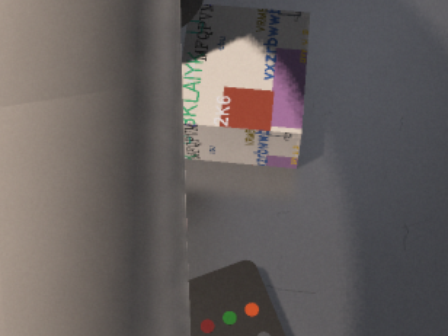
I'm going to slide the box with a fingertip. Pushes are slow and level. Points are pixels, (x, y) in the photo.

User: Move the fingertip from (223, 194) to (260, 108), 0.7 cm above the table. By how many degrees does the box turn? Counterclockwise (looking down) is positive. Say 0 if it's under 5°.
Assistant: 12
